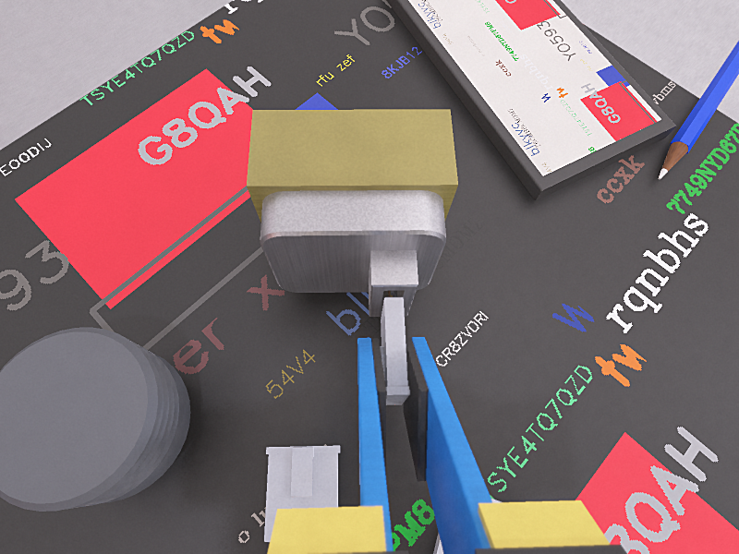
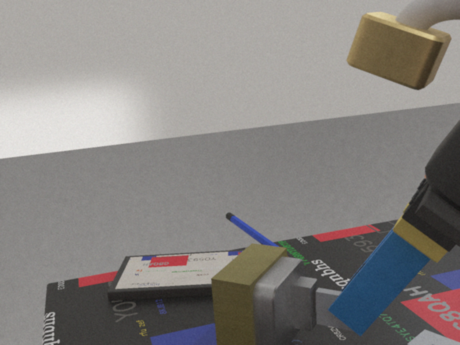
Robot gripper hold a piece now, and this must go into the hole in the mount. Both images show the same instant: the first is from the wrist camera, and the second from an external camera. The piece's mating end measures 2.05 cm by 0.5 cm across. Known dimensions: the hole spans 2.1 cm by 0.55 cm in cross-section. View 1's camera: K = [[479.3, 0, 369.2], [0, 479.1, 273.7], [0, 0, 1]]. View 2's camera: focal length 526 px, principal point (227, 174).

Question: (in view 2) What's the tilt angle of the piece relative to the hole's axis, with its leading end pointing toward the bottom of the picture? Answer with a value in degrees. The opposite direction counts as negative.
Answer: 0
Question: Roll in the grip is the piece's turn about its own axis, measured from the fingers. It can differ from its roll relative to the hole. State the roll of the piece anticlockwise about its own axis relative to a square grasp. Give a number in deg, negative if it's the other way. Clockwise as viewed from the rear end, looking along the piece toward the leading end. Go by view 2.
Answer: 0
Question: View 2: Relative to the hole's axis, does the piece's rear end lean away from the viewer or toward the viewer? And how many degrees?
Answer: 0 deg
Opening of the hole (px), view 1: (391, 303)
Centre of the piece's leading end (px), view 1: (391, 308)
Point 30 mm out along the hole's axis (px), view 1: (396, 412)
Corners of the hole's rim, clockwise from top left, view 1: (383, 290), (404, 290), (398, 313), (380, 313)
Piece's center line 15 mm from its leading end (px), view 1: (393, 361)
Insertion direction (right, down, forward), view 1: [-0.02, -0.93, 0.37]
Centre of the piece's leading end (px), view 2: (317, 305)
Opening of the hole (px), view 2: (314, 305)
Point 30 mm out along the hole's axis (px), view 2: (366, 314)
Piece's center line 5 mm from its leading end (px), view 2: (325, 307)
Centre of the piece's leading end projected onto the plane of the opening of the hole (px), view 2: (314, 305)
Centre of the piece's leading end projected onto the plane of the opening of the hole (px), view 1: (390, 303)
